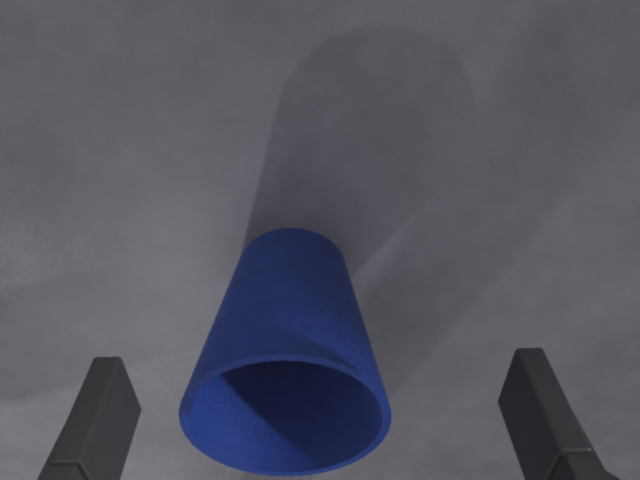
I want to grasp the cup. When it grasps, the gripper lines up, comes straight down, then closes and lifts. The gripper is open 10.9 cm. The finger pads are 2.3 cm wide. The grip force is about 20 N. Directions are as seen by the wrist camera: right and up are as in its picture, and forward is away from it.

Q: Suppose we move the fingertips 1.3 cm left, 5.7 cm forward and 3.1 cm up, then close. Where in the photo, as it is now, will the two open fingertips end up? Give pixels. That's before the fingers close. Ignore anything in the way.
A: [155, 266] and [421, 261]

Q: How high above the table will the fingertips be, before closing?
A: 4.9 cm

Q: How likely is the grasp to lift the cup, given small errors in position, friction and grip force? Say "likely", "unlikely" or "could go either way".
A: unlikely

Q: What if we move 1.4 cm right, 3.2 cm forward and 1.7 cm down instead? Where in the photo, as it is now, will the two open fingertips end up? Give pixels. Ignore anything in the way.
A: [206, 406] and [511, 399]

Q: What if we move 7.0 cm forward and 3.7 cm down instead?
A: [195, 423] and [445, 417]
